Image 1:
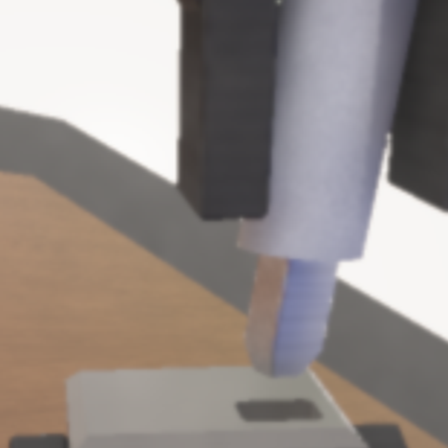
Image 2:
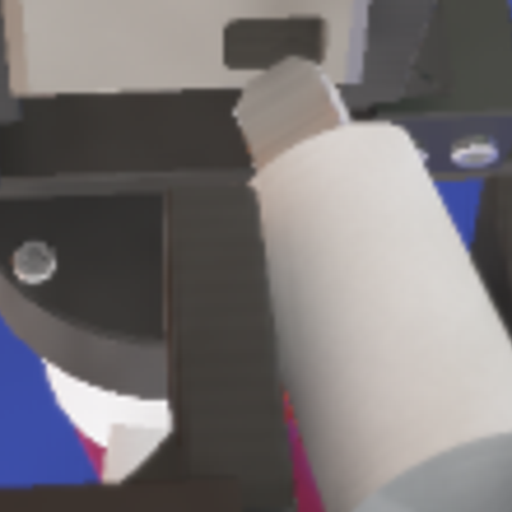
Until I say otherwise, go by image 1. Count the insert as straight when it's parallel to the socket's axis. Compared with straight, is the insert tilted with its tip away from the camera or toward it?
It's tilted with its tip toward the camera.
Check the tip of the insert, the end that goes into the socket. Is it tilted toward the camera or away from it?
Toward the camera
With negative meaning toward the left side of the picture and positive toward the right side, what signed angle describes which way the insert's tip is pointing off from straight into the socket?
-7°
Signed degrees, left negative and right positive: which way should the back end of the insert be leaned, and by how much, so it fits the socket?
-7°
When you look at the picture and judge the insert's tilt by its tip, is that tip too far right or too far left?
The tip is too far left.
